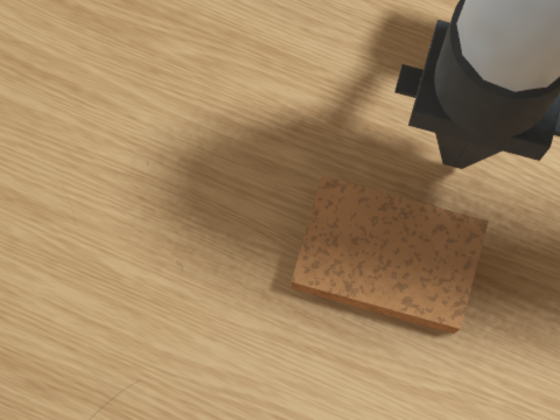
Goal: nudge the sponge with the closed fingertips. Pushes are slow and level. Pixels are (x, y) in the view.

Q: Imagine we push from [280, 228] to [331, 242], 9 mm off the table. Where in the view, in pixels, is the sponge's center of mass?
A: [388, 255]

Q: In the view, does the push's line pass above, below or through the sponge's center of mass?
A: Through it

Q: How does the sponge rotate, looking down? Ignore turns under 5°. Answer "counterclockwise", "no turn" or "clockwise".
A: no turn
